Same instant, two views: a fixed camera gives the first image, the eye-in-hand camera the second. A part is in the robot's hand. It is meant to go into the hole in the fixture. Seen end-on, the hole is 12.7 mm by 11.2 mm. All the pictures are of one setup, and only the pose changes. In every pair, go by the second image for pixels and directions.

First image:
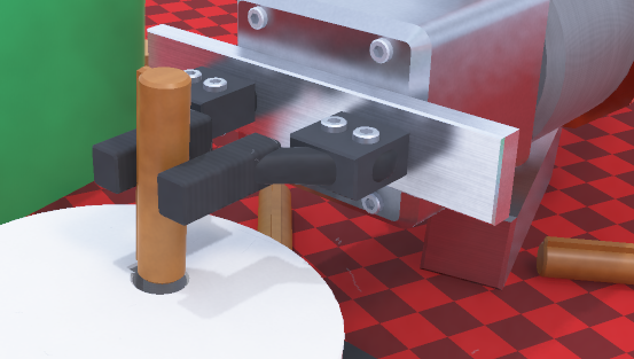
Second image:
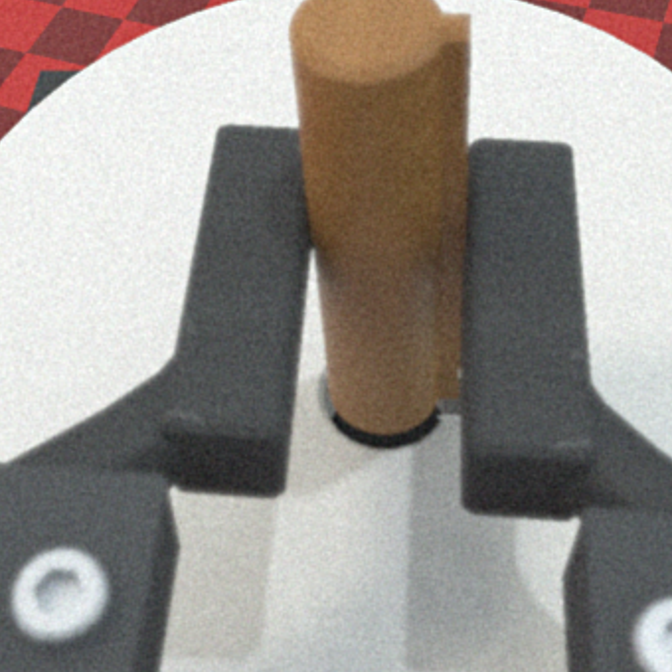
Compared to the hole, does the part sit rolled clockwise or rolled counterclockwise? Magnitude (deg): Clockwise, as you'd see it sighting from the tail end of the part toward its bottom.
0°
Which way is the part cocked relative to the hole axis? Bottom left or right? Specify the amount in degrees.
0°
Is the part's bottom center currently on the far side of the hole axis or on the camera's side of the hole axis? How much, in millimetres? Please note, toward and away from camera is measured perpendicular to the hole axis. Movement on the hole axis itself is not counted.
0.4 mm to the camera's side
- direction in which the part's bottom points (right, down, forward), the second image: [0.08, 0.66, 0.75]

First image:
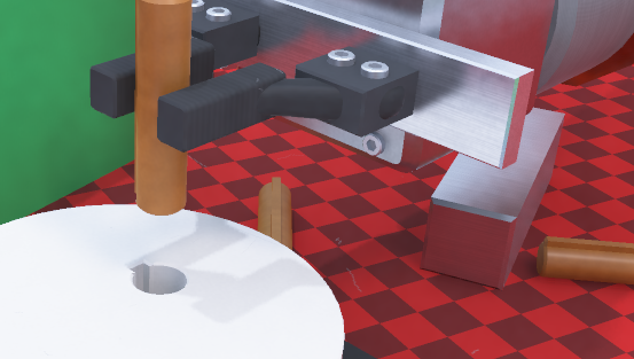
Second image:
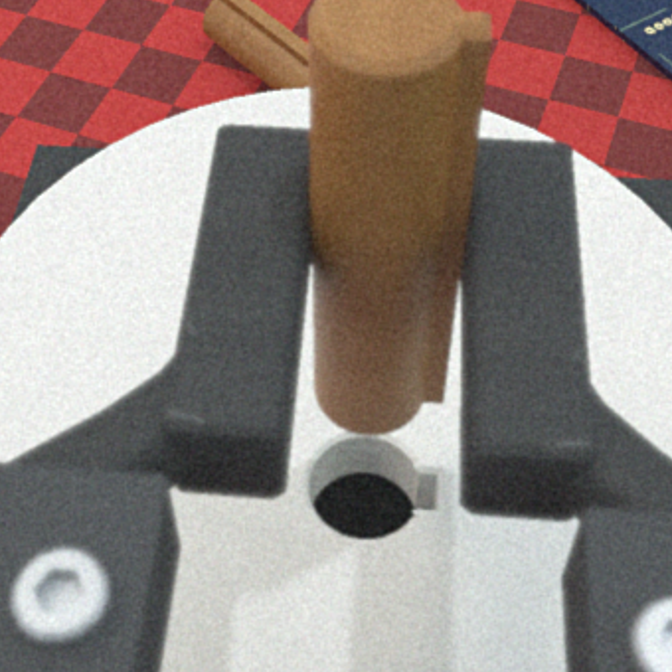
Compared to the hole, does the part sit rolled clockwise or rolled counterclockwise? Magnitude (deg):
0°
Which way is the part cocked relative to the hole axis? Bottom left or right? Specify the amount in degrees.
0°
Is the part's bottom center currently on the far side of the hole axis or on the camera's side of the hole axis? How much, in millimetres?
0.0 mm
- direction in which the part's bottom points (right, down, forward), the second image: [0.02, 0.67, 0.74]

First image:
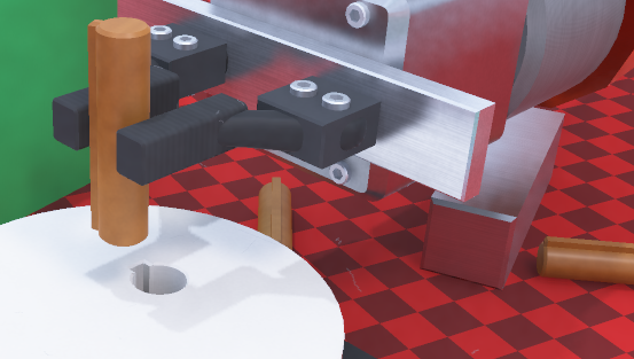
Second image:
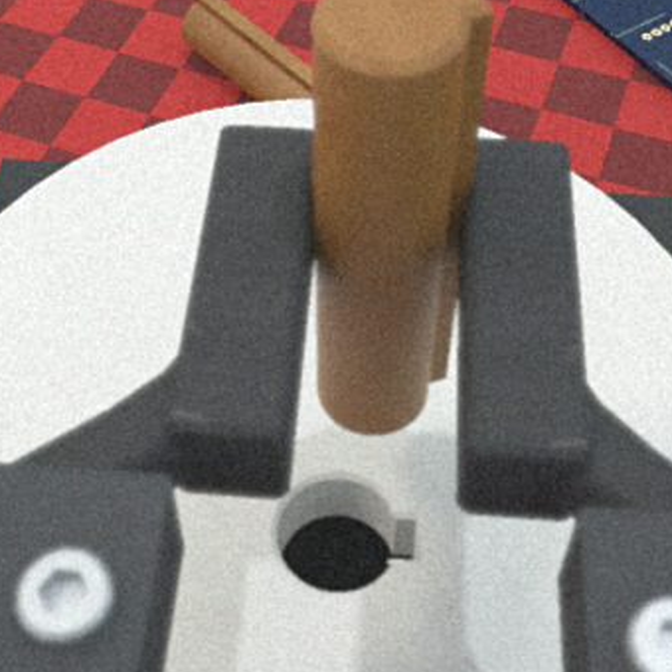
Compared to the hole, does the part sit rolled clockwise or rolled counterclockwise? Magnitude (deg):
23° counterclockwise
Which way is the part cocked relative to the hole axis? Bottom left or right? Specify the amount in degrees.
0°
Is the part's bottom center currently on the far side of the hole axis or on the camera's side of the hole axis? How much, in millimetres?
7.6 mm to the far side
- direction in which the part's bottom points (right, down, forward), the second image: [0.02, 0.67, 0.74]

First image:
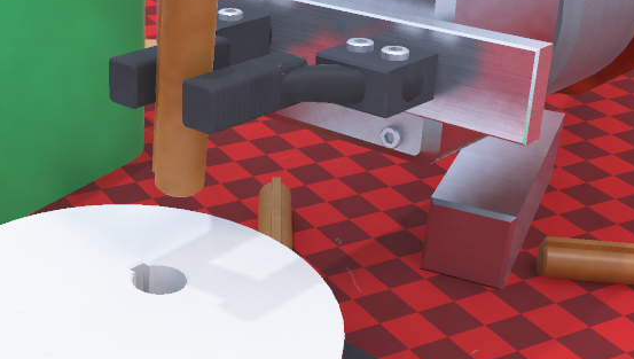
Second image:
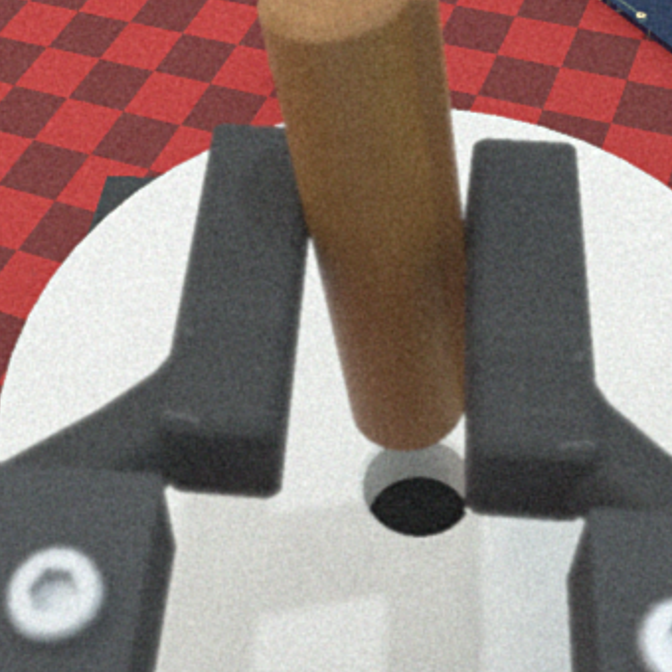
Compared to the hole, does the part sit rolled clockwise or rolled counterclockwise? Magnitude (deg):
2° counterclockwise
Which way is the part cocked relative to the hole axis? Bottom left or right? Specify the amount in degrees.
5° right
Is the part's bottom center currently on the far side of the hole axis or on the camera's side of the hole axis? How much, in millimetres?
4.6 mm to the camera's side
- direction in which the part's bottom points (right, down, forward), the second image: [0.17, 0.74, 0.65]

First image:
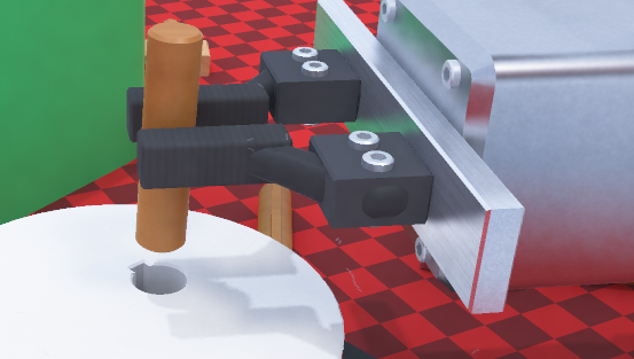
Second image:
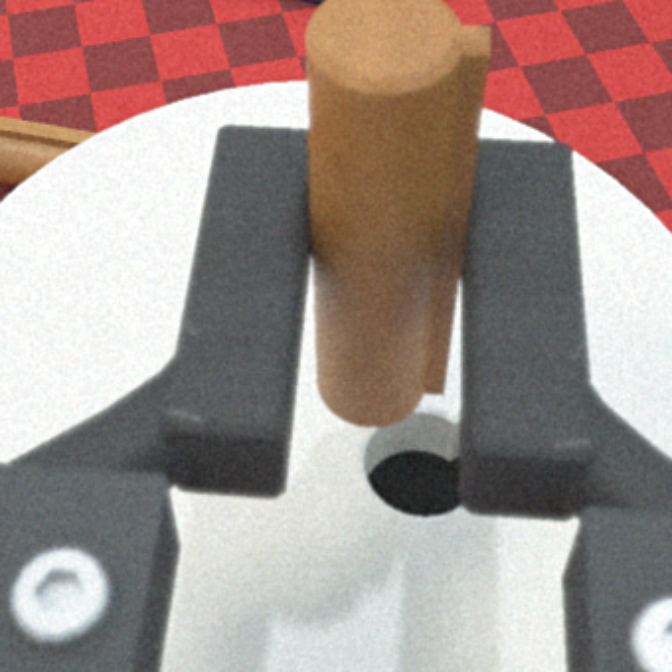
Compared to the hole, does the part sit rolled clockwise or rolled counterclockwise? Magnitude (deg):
35° clockwise
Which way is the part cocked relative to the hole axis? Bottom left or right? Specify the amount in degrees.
0°
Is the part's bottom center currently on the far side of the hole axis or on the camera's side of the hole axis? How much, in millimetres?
0.6 mm to the far side
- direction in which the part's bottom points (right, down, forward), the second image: [0.03, 0.64, 0.77]

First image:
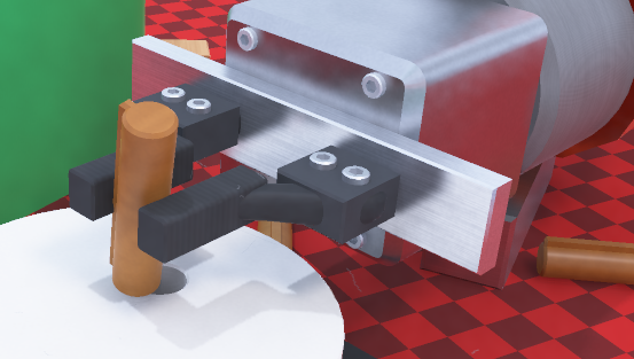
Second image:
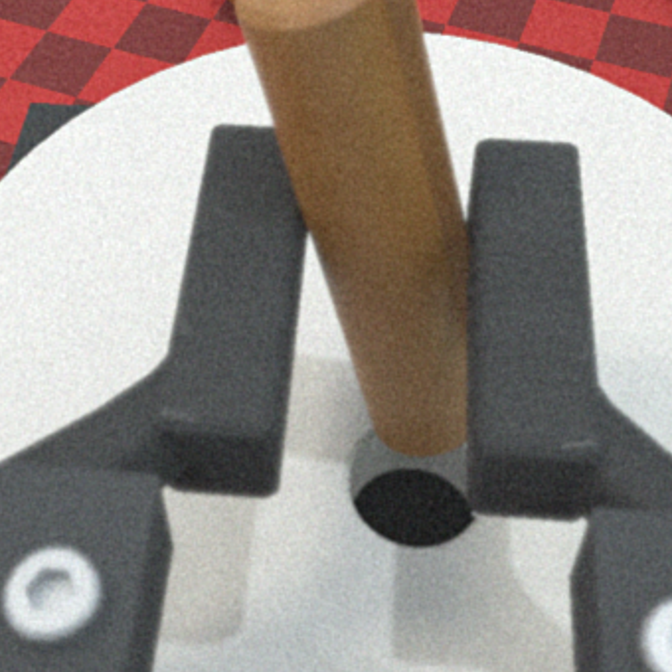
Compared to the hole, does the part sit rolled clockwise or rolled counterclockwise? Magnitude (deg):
5° counterclockwise
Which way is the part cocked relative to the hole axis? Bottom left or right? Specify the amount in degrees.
15° right
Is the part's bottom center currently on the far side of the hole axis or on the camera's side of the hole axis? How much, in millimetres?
5.6 mm to the far side
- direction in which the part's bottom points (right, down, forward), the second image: [0.25, 0.77, 0.59]
